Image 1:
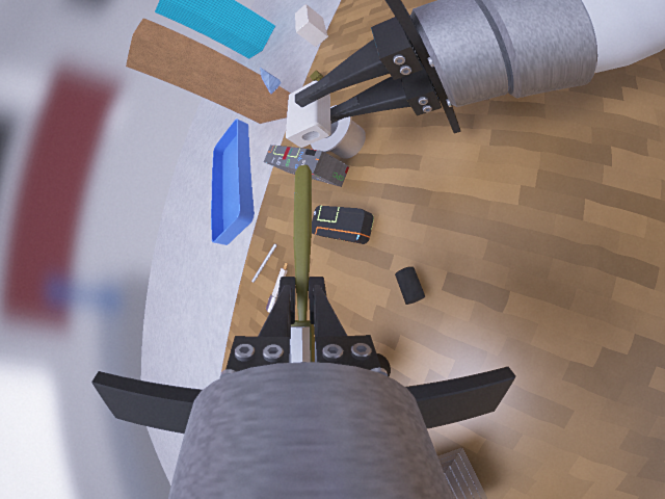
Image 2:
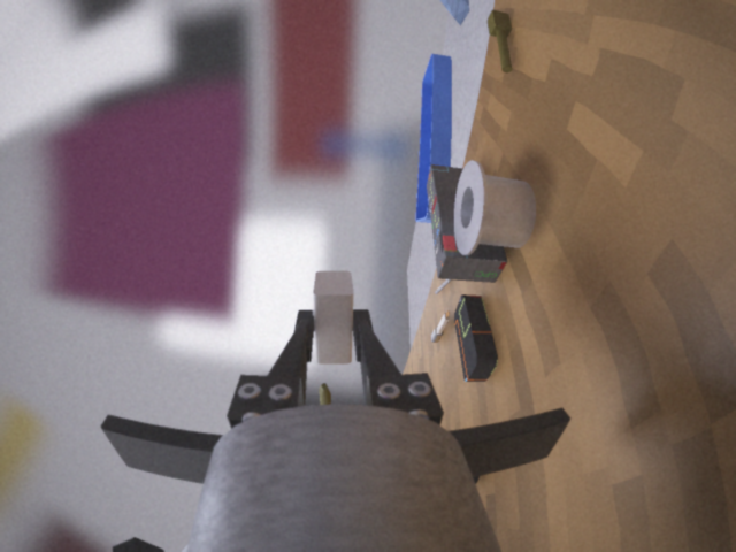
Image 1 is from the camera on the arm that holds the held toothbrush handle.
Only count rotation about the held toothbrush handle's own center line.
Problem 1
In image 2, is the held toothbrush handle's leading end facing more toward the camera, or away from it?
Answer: toward

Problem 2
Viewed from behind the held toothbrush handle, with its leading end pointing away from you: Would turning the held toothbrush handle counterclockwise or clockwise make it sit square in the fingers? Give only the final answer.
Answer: clockwise

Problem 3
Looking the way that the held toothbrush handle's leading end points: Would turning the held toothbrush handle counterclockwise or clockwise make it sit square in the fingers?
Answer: clockwise

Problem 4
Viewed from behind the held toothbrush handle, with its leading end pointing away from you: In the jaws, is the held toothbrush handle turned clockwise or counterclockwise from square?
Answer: counterclockwise

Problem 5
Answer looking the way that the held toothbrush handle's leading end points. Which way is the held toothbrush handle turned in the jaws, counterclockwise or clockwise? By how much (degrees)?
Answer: counterclockwise, 24°
